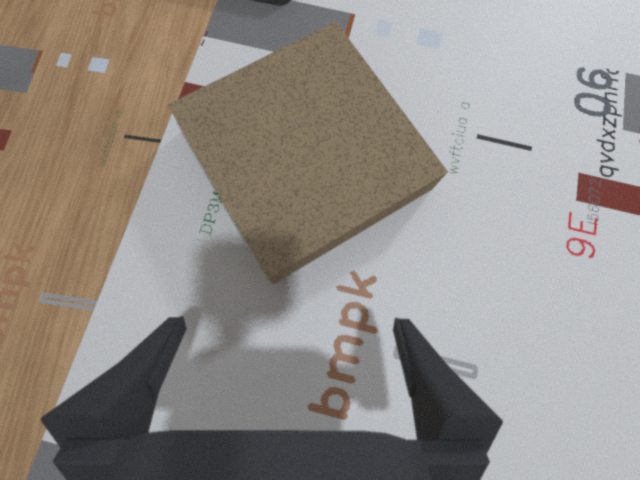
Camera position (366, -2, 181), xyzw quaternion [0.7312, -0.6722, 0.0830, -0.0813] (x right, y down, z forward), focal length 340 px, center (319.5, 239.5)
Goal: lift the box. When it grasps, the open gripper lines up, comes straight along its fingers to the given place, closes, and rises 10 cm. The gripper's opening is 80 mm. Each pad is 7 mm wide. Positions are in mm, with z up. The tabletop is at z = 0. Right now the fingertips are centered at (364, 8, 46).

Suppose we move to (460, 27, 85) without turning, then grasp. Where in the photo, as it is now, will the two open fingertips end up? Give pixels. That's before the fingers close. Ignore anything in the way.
(134, 25) and (370, 28)

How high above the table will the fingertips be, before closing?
85 mm

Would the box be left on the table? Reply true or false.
true
